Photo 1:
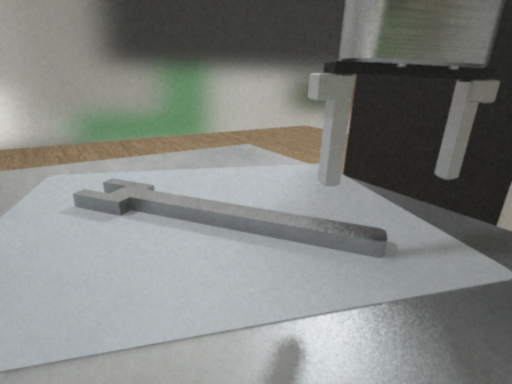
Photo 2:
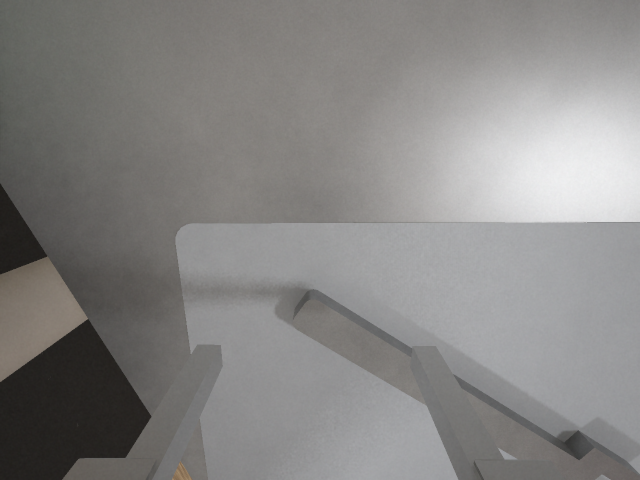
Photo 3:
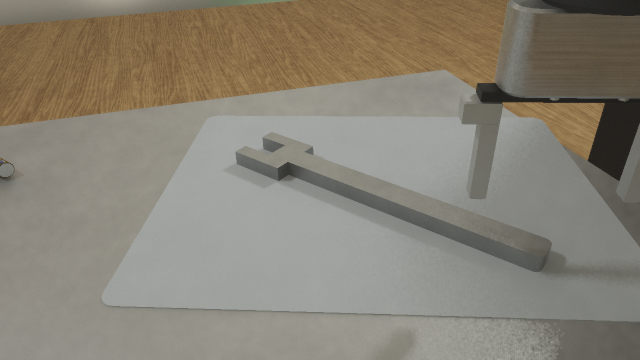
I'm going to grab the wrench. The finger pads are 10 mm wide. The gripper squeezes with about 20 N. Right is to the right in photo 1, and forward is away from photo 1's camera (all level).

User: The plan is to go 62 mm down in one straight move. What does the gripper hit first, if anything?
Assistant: The table
